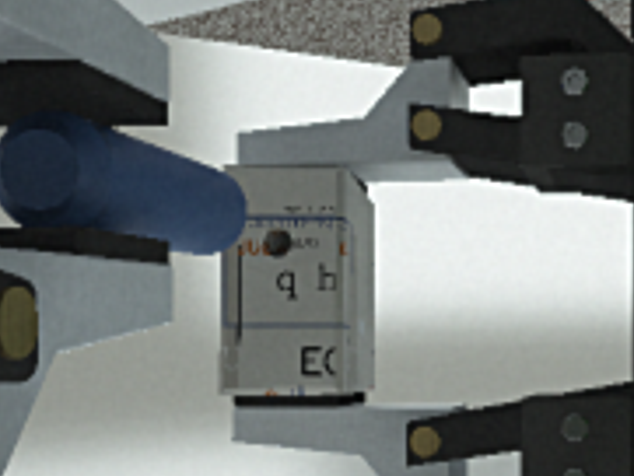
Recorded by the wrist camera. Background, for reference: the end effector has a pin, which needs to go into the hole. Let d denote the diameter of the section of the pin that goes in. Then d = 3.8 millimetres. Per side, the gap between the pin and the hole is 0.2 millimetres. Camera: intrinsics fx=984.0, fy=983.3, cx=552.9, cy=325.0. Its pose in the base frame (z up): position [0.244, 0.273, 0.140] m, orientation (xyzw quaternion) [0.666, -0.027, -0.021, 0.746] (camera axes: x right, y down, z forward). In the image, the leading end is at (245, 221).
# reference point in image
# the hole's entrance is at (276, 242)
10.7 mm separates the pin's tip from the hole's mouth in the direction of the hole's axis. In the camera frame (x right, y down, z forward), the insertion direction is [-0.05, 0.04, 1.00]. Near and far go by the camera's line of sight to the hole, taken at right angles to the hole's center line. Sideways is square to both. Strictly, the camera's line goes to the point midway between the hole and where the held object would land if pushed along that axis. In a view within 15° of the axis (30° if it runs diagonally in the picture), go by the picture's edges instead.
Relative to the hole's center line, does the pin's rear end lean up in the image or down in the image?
down
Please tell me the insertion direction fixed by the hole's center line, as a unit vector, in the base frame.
[-0.12, -0.98, 0.16]
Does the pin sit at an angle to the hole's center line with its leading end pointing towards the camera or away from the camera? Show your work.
Leading end at (245, 221)
50 mm back along its center line: (46, 171)
If it were straight, that would be at (91, 134)
The difference has a component of 20.6 px away from the camera
At about 11.91 px/mm, that's 20.6 / 11.91 = 1.7 mm
Its rear end leans asin(1.7 / 50) = 2° that way, so its leading end points towards the camera
Answer: towards
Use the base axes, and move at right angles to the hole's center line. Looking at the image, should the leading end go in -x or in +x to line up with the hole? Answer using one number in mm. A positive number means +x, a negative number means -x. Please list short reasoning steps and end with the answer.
Move down in the image ≈ 0.4 mm, along [-0.49, 0.19, 0.85]
Move away from the camera ≈ -2.2 mm, along [-0.87, 0.02, -0.50]
x: 0.4 × -0.49 + -2.2 × -0.87 = 1.7 mm
Answer: 1.7
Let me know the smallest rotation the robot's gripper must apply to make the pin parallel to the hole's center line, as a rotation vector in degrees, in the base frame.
[-4, 0, -4]
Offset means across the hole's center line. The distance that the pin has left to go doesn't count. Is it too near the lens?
No
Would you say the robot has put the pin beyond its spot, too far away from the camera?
Yes
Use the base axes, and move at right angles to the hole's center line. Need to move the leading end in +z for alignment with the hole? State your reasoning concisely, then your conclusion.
Move down in the image ≈ 0.4 mm, along [-0.49, 0.19, 0.85]
Move away from the camera ≈ -2.2 mm, along [-0.87, 0.02, -0.50]
z: 0.4 × 0.85 + -2.2 × -0.5 = 1.4 mm
Answer: yes
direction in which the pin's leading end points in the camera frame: [0.03, -0.02, 1.00]
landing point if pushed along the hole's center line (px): (265, 232)
